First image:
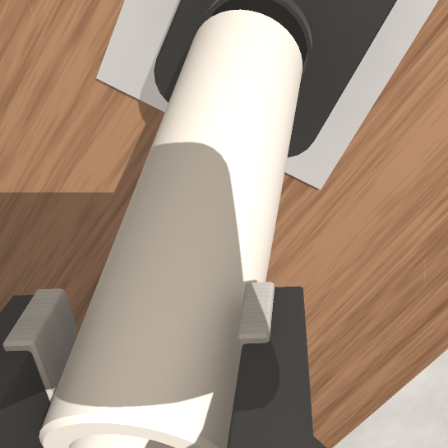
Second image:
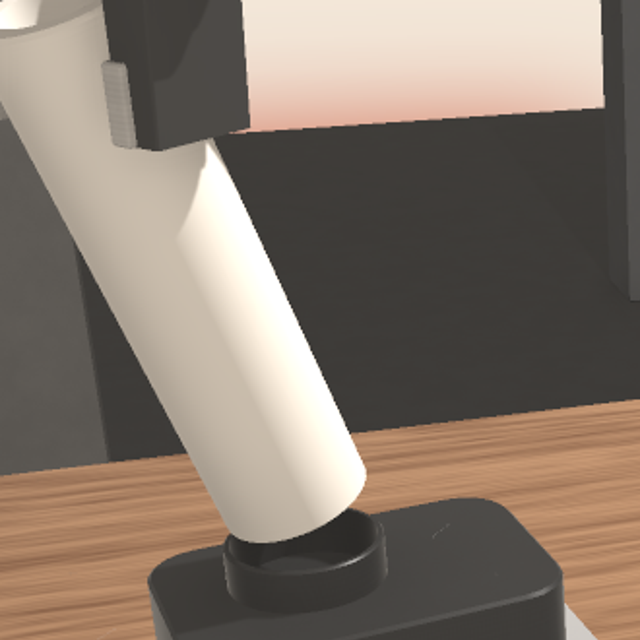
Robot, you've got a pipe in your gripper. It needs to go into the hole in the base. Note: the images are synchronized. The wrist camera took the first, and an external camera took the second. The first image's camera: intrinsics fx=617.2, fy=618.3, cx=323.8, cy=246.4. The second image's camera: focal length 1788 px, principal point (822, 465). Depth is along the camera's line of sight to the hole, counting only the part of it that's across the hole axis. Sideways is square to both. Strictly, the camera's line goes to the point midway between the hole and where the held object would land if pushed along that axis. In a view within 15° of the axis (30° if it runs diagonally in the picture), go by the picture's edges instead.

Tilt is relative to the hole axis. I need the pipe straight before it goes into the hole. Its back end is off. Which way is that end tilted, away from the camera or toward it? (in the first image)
Away from the camera.
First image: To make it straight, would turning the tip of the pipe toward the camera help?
No
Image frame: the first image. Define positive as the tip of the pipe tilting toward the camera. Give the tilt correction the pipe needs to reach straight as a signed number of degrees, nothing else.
-18
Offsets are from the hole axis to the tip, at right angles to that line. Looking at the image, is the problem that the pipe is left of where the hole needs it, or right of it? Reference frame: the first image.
It's left of it.
